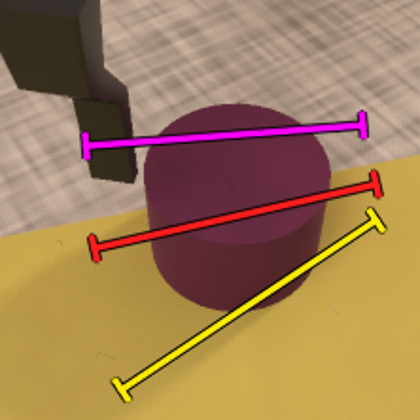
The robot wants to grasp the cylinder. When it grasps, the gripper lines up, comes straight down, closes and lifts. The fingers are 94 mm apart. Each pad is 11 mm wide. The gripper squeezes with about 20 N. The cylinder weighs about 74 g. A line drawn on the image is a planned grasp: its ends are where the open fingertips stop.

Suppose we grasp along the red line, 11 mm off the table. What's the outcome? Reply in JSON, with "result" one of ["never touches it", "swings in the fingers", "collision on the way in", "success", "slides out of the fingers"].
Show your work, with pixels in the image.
Open fingertips: (94, 248) and (376, 184)
Way in: clear.
The fingers overlap it by 24 mm from their tips.
Width at the pads: 54 mm
Once gripped, the pads press on it head-on.
Weight: about 74 g
Center of mass: (236, 205), 1 mm horizontally from the middle of where it's gripped
The pads can hold that.
Answer: {"result": "success"}
